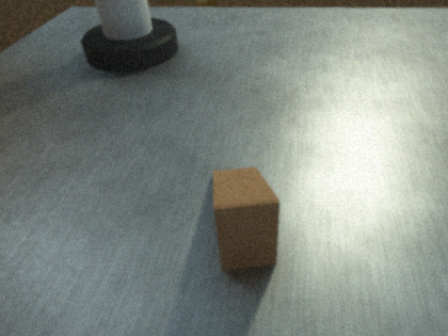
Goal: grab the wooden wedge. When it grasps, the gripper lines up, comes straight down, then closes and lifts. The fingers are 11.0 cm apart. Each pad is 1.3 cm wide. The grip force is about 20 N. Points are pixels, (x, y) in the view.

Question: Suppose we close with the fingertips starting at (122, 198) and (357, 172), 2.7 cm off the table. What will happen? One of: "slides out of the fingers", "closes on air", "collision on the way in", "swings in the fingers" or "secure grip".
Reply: secure grip
